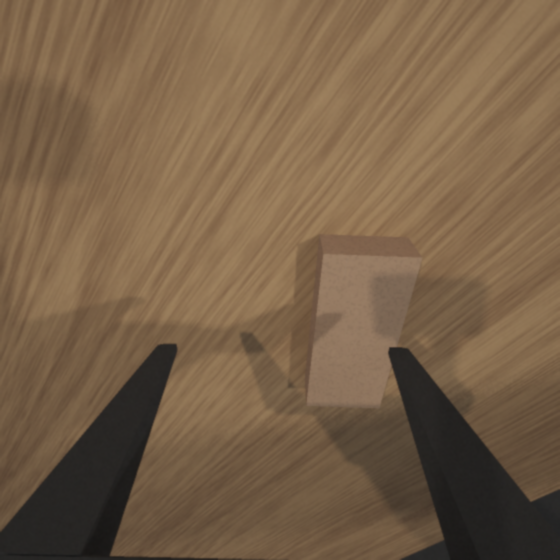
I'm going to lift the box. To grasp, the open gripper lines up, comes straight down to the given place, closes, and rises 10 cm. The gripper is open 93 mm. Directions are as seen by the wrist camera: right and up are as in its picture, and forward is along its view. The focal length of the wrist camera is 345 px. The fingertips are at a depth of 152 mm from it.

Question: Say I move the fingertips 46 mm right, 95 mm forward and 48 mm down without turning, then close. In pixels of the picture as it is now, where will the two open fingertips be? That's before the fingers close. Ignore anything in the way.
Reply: (280, 387) and (410, 389)

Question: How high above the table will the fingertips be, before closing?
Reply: 10 mm

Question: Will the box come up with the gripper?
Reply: Yes.

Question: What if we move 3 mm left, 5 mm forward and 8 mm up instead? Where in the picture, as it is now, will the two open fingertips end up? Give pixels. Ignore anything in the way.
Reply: (174, 326) and (378, 329)

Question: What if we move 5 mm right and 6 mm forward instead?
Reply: (191, 343) and (394, 347)
